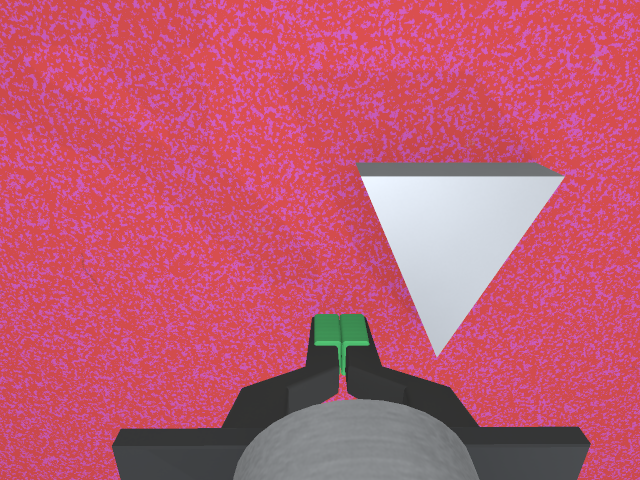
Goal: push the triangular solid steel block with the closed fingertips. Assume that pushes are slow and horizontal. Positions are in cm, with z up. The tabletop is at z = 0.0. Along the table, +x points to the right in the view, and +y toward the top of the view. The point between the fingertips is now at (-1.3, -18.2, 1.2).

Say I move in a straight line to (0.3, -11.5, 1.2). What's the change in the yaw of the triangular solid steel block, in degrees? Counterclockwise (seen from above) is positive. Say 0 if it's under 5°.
-28
